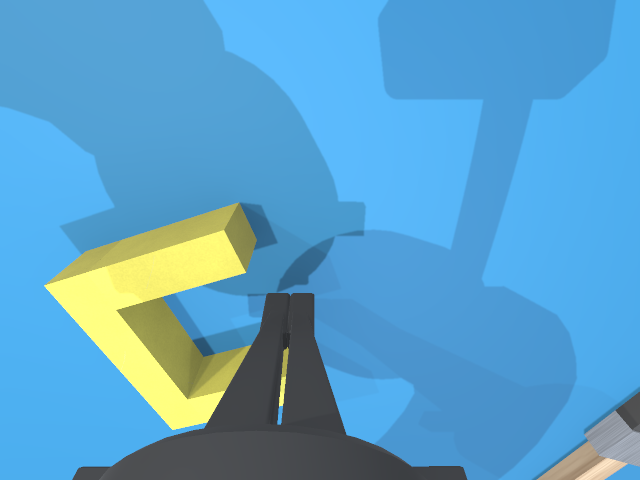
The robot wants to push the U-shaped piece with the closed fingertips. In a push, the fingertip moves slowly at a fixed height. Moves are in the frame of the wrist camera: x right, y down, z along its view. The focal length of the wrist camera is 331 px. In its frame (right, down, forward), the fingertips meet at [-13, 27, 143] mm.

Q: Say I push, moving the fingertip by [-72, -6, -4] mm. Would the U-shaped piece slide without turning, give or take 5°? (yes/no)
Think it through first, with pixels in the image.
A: The push goes from [290, 301] to [119, 288].
In the image, it goes mostly left.
The center of mass is at [187, 331].
The push's line passes above the center of mass.
Pushing left, above the center of mass, turns it counterclockwise.
Answer: no
